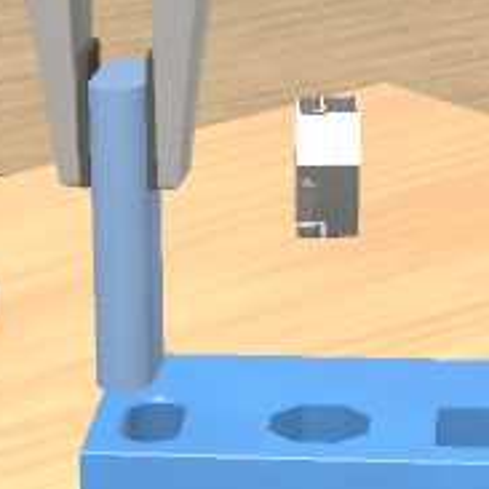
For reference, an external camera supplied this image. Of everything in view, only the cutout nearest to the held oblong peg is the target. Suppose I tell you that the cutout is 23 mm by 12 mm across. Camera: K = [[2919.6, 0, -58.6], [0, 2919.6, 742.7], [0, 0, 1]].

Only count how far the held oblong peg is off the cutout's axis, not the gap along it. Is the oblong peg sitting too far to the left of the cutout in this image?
Yes
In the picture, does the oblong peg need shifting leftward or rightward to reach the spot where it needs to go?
It needs shifting rightward.
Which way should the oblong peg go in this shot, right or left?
It should go right.
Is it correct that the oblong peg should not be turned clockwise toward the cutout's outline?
Yes
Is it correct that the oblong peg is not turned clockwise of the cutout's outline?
No
